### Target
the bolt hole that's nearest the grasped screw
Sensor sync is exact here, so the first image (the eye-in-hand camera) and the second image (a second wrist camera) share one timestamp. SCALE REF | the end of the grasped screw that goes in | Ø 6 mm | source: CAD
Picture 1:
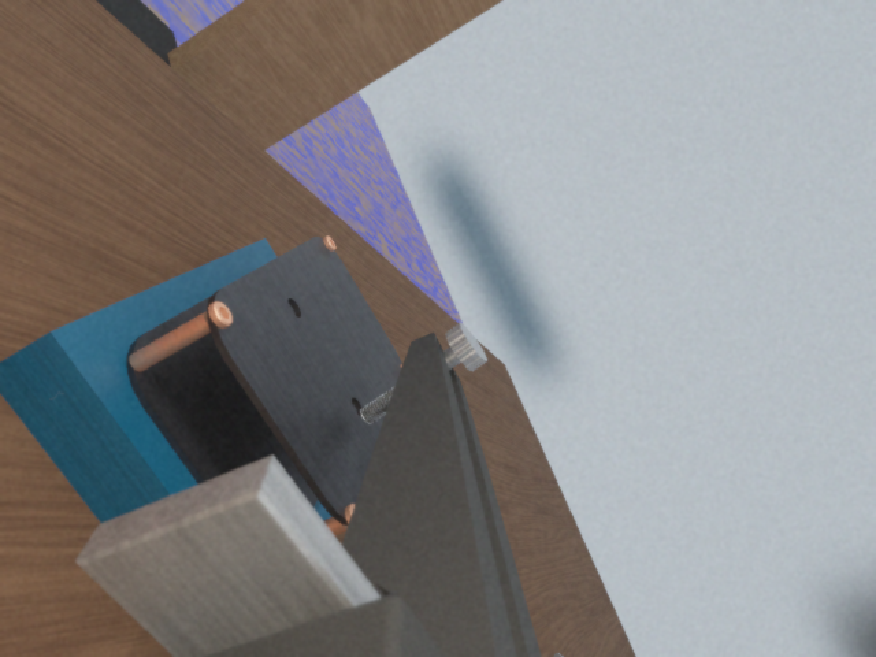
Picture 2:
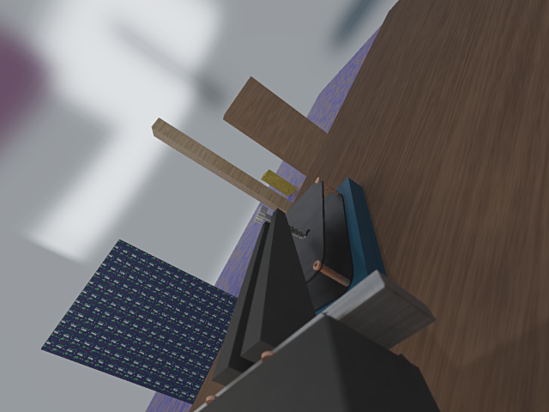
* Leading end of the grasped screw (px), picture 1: [365, 417]
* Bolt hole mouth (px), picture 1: [357, 406]
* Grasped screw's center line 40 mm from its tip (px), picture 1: [467, 346]
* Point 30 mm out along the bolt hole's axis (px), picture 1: [435, 366]
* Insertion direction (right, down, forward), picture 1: [-0.87, 0.45, 0.20]
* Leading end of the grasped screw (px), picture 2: [304, 236]
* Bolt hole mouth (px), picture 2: [307, 232]
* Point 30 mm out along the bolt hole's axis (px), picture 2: [278, 214]
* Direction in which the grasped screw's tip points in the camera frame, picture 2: [0.88, 0.45, 0.13]
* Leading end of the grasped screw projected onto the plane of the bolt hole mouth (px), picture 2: [308, 238]
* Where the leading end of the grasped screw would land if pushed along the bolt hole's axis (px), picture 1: [354, 422]
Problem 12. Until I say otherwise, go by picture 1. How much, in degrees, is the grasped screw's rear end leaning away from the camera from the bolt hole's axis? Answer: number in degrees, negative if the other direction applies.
0
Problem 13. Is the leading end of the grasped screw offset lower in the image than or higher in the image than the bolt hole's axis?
Lower
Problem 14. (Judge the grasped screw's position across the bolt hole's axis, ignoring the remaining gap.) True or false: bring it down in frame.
False
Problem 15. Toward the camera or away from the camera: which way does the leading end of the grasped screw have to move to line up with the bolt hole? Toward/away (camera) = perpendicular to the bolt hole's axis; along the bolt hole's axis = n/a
Away
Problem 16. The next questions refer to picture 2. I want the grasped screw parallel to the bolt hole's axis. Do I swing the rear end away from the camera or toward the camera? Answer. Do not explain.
Toward
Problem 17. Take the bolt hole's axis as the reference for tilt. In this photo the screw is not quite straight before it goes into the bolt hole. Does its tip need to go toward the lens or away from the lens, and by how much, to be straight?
Away from the lens, 6°
